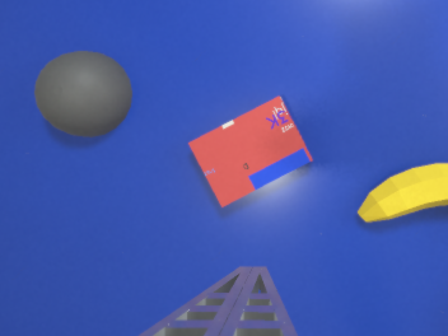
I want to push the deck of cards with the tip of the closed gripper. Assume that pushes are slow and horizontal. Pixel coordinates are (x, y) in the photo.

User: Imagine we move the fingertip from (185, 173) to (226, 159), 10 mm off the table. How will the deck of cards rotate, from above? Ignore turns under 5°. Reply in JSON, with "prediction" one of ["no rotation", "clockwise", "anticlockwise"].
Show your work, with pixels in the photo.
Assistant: In the photo, it goes mostly right.
The center of mass is at (252, 150).
The push's line passes through the center of mass.
Pushing right, through the center of mass, slides it with almost no turn.
Answer: {"prediction": "no rotation"}
